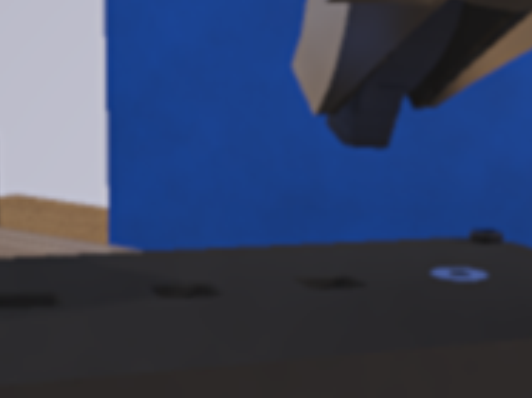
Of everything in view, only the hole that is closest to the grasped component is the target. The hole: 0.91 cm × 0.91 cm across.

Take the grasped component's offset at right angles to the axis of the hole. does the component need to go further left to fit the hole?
yes
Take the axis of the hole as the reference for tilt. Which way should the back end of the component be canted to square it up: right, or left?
It should be canted left.
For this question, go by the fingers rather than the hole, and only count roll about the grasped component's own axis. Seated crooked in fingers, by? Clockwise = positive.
+13.8°
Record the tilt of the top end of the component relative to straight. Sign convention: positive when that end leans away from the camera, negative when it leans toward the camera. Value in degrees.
-17.6°
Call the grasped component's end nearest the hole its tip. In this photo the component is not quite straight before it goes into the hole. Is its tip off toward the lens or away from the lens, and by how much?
Away from the lens, 17.6°
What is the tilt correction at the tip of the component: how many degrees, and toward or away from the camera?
17.6° toward the camera
